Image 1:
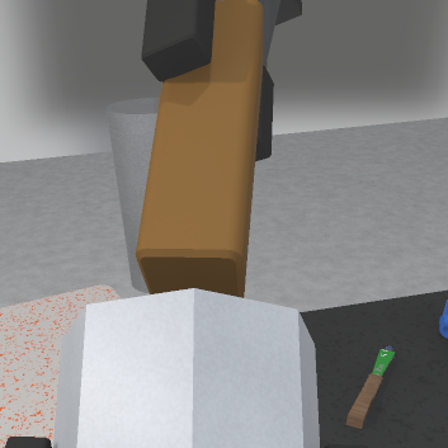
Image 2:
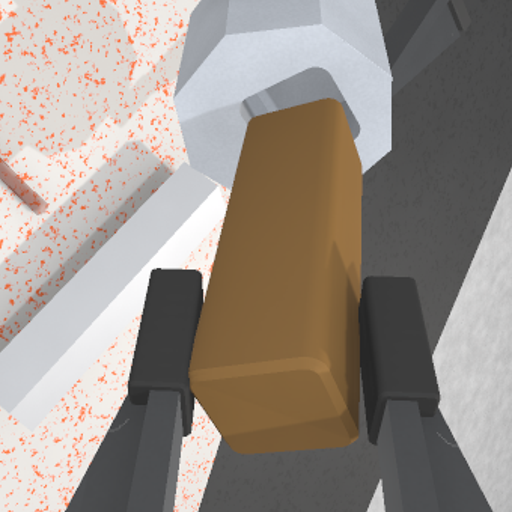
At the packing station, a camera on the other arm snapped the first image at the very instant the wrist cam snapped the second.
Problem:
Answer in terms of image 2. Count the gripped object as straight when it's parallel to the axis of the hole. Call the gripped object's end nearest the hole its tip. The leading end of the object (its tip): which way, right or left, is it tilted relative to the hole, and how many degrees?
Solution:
Right, 5°
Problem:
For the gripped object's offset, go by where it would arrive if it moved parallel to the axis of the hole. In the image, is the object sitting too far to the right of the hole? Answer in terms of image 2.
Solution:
Yes
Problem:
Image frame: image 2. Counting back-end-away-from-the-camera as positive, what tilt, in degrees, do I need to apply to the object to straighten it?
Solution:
3 degrees
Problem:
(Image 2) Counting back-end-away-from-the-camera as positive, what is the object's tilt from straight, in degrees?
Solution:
-3 degrees
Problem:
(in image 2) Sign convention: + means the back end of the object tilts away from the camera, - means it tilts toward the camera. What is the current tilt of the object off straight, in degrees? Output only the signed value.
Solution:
-3
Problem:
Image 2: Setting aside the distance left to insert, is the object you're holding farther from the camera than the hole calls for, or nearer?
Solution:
Nearer
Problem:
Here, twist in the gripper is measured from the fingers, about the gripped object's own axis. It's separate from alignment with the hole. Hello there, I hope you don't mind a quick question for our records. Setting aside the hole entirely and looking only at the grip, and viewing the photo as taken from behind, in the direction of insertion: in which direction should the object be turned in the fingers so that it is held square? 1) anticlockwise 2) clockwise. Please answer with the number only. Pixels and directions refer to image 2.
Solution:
2
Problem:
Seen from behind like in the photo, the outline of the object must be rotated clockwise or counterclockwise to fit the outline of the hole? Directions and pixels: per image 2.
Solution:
counterclockwise
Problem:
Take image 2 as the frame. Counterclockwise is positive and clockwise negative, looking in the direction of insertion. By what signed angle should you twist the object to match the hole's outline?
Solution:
+9°
